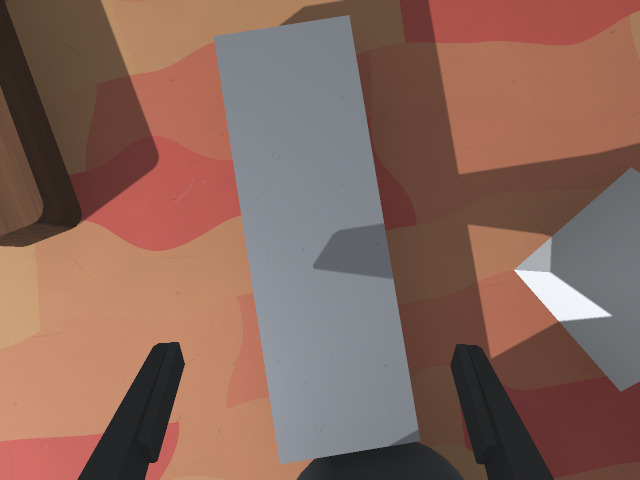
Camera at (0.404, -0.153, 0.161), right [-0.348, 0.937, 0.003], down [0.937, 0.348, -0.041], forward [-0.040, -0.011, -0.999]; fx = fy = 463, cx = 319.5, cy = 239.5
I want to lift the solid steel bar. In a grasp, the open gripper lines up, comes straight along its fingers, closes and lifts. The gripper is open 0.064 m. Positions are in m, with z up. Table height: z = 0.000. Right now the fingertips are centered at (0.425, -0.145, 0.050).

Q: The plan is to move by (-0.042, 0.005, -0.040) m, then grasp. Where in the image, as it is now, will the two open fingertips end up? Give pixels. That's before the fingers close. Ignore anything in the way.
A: (279, 211) and (474, 212)

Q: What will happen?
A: A finger hits the solid steel bar on the way in.

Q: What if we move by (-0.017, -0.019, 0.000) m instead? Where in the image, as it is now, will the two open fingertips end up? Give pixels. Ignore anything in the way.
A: (131, 258) and (399, 259)

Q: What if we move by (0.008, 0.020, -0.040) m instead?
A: (268, 372) and (467, 374)
